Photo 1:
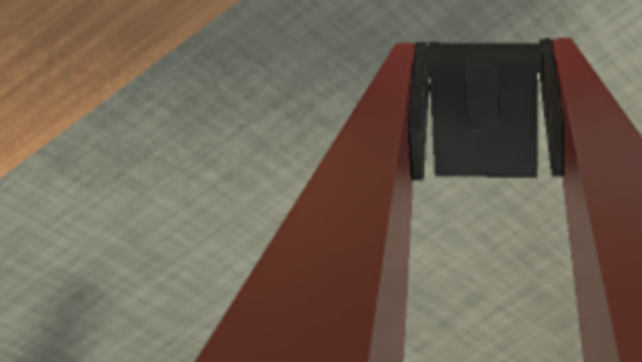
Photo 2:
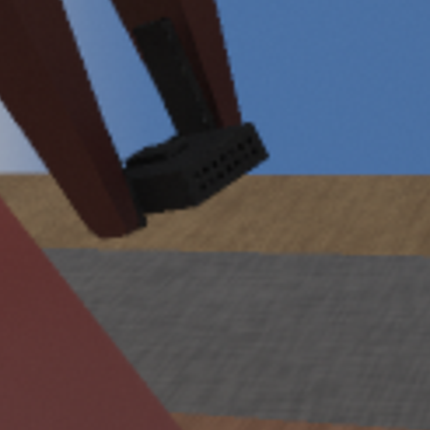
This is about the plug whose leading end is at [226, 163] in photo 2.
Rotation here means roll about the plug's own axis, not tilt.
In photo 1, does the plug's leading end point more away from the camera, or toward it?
away
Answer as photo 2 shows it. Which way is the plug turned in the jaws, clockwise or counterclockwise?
counterclockwise
